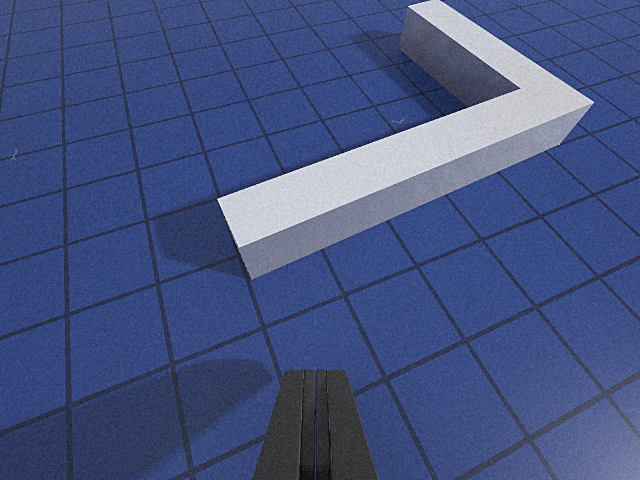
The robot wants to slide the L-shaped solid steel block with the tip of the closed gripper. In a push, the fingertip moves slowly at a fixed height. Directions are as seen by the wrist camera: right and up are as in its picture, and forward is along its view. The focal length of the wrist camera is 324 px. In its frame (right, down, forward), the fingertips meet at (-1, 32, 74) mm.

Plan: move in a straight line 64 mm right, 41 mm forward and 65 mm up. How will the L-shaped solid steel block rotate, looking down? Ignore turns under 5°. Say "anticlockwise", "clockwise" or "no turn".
no turn

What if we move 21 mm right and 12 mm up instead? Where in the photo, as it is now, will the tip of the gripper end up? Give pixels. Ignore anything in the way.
(407, 326)

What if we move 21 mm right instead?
(405, 377)
